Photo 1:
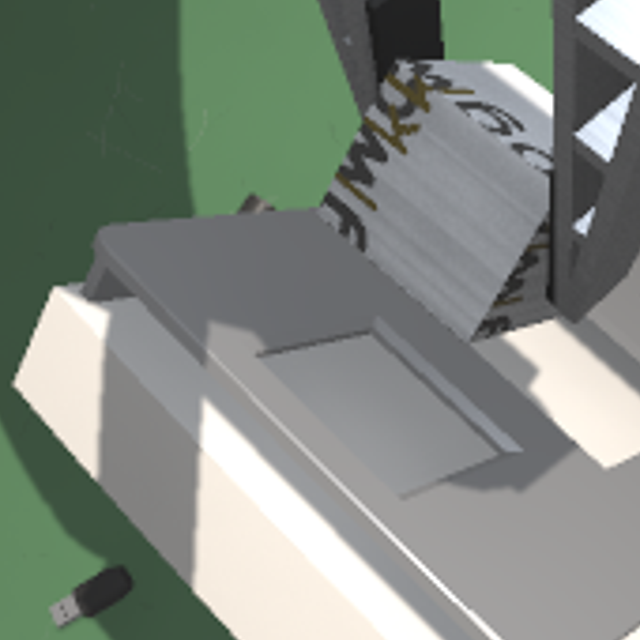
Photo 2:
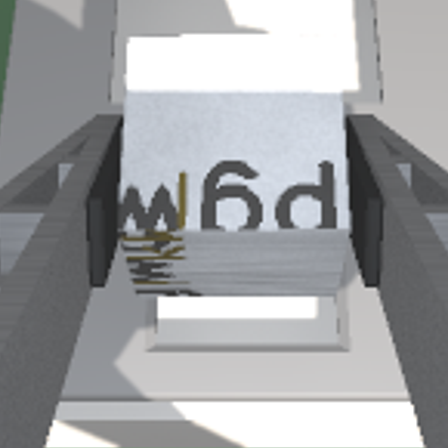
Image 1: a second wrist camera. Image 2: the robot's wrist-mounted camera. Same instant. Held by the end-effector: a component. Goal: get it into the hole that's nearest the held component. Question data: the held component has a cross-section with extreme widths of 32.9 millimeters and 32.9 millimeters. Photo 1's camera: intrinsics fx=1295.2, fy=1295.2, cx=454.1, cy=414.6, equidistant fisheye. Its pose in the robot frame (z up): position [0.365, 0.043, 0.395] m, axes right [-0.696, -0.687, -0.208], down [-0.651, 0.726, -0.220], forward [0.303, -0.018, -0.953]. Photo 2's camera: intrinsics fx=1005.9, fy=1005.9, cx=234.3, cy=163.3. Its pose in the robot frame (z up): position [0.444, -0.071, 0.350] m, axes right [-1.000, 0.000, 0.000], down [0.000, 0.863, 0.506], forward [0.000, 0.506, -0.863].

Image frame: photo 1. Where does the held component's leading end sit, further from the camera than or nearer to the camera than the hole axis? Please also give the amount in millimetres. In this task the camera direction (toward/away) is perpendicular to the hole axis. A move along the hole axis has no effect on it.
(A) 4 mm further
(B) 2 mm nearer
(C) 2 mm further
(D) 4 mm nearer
B
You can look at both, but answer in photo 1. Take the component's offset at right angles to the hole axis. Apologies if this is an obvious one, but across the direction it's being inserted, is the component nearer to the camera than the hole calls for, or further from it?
nearer
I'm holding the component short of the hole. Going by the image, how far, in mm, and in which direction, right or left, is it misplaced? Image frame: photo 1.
3 mm, left
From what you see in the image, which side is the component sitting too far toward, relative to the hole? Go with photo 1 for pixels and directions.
The left
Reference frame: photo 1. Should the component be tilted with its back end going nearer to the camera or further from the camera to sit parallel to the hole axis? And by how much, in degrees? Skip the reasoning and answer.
2° further
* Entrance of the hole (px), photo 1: (387, 398)
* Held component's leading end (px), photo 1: (449, 265)
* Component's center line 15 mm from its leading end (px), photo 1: (493, 188)
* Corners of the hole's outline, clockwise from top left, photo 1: (255, 347), (377, 322), (510, 445), (400, 489)
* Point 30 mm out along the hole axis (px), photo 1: (475, 258)
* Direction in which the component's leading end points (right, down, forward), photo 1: [-0.46, 0.74, 0.49]
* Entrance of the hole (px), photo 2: (246, 257)
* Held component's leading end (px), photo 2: (236, 206)
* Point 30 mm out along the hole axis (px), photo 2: (248, 185)
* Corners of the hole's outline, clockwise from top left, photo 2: (161, 179), (330, 179), (339, 341), (155, 341)
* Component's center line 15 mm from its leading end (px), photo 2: (235, 167)
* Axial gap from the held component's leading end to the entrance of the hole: 27 mm
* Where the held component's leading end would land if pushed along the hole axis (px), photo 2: (236, 270)
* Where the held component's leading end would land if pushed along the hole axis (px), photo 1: (370, 392)
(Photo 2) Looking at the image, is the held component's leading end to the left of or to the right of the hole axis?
Left
